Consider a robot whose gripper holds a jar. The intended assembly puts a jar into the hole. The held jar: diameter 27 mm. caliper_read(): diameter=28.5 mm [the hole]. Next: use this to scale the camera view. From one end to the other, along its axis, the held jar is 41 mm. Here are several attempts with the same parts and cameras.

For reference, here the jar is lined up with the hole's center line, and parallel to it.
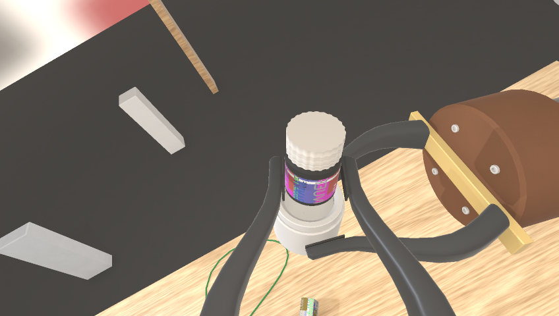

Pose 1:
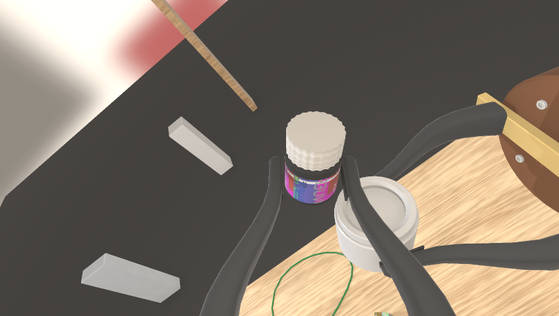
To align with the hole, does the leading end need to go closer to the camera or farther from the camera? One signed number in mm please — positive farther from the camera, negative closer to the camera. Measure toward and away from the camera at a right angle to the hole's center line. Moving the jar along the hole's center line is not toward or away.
-12
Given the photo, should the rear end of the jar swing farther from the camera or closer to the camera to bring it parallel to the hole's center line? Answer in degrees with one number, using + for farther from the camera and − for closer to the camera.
1
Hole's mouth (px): (375, 205)
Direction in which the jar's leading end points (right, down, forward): [0.02, 0.66, 0.75]

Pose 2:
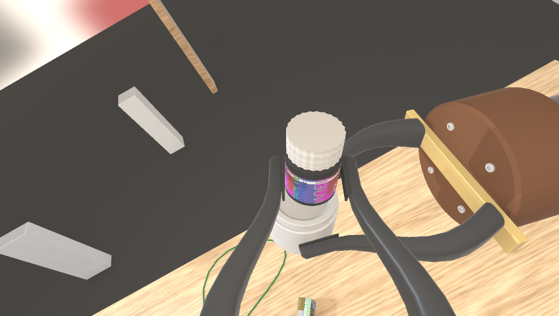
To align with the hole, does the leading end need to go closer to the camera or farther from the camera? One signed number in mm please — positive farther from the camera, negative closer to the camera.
-1
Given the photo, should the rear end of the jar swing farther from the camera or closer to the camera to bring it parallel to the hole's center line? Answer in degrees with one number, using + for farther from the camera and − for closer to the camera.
0
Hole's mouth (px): (302, 194)
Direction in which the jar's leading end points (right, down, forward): [0.02, 0.66, 0.75]

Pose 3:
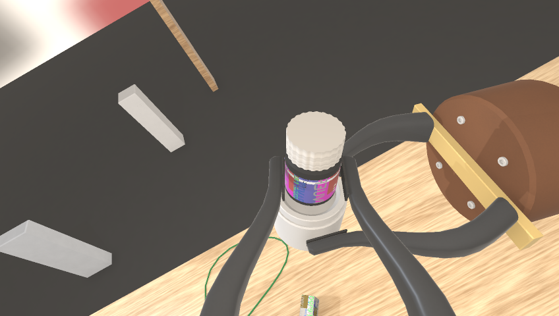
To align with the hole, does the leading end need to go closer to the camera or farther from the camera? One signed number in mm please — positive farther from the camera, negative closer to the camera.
0
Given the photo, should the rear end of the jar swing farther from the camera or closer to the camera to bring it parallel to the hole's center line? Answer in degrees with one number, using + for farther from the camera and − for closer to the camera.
0
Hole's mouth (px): (310, 189)
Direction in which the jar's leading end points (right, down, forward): [0.02, 0.66, 0.75]

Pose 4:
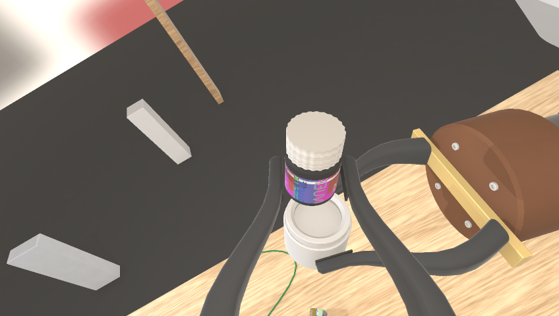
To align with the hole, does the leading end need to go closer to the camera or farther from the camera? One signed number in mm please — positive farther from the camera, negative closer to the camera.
0
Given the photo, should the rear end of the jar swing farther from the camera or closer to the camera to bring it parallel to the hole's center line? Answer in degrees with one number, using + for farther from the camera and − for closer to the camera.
1
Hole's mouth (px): (317, 213)
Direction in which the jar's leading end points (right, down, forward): [0.02, 0.66, 0.75]

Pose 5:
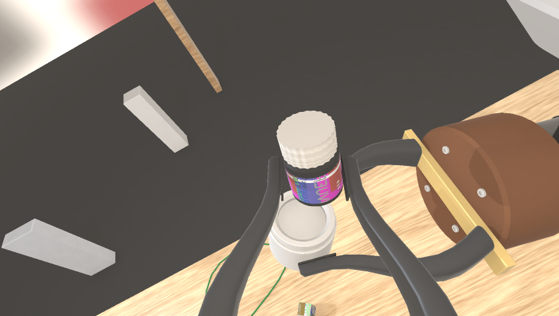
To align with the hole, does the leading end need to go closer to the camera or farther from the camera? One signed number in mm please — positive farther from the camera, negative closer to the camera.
-4
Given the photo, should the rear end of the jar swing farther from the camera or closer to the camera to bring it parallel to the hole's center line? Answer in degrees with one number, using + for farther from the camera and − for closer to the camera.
-3
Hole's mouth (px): (302, 215)
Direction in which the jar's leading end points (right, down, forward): [0.22, 0.70, 0.68]

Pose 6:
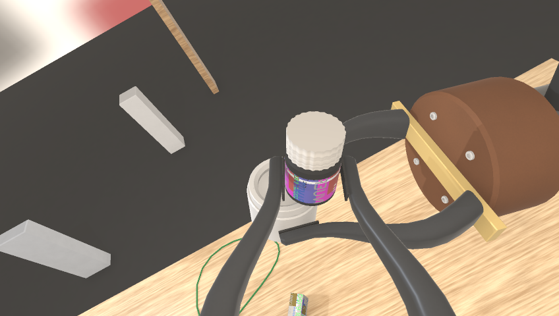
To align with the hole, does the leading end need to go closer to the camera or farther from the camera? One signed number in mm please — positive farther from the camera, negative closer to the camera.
5
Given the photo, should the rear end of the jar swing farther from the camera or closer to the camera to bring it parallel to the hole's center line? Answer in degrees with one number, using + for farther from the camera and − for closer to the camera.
0
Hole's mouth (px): (283, 181)
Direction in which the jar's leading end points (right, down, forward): [0.02, 0.67, 0.75]
